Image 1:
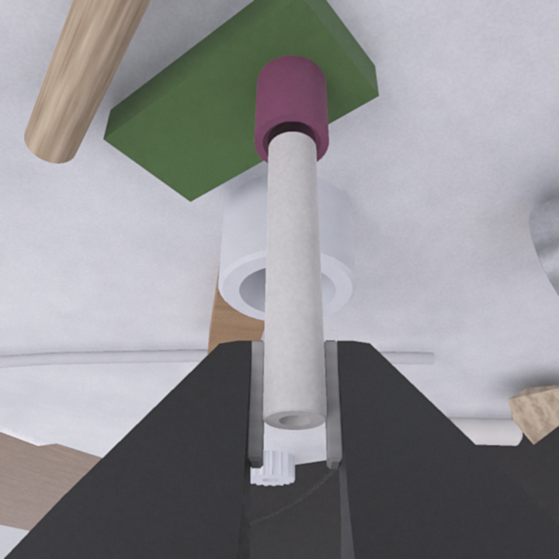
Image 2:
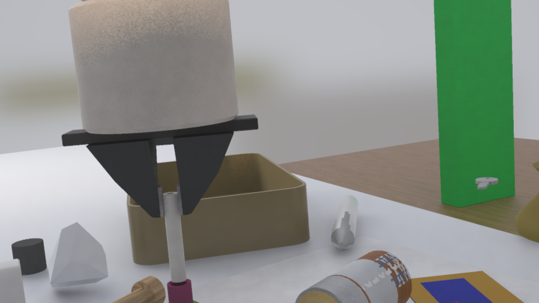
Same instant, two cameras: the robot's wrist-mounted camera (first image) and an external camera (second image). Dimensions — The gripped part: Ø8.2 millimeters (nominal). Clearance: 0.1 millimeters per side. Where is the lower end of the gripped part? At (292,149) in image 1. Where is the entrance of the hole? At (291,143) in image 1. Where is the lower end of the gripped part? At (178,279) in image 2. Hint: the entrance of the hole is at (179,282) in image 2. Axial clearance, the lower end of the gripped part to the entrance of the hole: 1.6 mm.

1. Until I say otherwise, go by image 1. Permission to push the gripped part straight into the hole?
Yes. It's lined up and straight, so push it straight in.
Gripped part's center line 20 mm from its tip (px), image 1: (293,244)
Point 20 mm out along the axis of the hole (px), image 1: (292,236)
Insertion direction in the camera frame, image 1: [0.01, -0.84, 0.54]
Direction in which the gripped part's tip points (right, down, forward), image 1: [0.01, -0.85, 0.53]
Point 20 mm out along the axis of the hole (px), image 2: (175,246)
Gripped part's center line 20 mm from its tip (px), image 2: (175,243)
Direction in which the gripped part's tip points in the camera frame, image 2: [0.07, 0.99, 0.15]
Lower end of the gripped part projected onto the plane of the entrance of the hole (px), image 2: (179,282)
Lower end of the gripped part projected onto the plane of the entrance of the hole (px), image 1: (292,143)
